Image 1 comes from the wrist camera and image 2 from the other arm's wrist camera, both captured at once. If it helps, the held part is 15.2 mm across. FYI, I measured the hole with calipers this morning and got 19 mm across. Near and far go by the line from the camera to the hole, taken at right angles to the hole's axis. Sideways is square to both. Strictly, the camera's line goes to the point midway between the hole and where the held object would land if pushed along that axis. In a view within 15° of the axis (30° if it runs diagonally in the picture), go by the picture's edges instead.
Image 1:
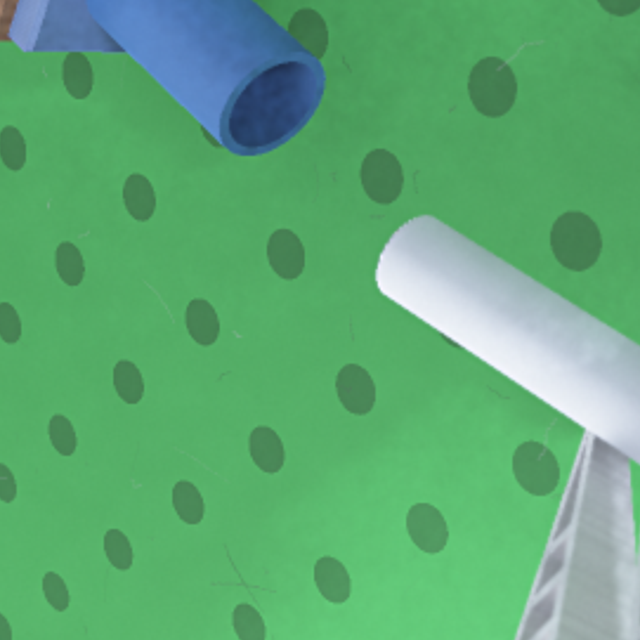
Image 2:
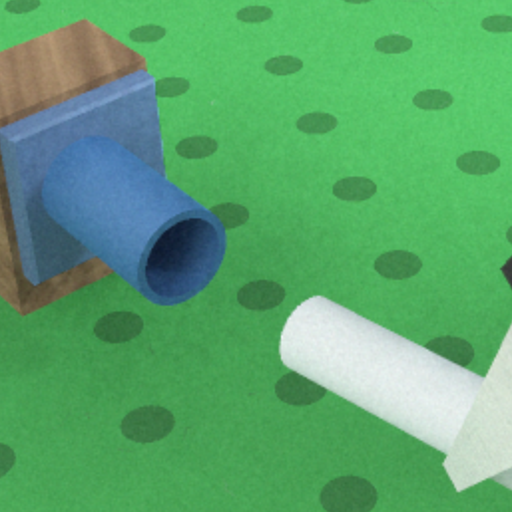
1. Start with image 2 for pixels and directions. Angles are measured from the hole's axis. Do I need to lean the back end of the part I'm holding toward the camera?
Yes.
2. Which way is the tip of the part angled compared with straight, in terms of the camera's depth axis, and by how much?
Toward the camera, 7°
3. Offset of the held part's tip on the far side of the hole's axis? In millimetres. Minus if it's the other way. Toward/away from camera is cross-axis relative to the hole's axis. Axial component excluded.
-4.6
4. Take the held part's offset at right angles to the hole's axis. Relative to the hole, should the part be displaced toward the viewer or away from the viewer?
Away from the viewer
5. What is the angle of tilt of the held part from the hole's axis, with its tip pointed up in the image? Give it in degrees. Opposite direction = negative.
-9
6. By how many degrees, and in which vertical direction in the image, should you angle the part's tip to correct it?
9° up
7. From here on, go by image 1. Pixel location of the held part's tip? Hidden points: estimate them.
(406, 253)
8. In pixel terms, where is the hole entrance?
(273, 105)
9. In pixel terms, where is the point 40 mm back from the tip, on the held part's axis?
(594, 374)
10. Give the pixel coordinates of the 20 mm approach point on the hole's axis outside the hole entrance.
(345, 172)
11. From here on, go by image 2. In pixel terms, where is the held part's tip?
(303, 330)
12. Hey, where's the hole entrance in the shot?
(182, 258)
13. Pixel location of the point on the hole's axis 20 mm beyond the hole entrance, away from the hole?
(237, 301)
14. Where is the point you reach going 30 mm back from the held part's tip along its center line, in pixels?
(426, 395)
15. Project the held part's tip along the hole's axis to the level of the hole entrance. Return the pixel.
(181, 235)
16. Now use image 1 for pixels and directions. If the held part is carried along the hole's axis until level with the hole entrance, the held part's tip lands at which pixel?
(250, 104)
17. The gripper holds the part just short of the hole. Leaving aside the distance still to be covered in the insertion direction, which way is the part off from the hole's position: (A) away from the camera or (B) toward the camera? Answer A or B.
B
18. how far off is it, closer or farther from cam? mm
closer, 5.0 mm
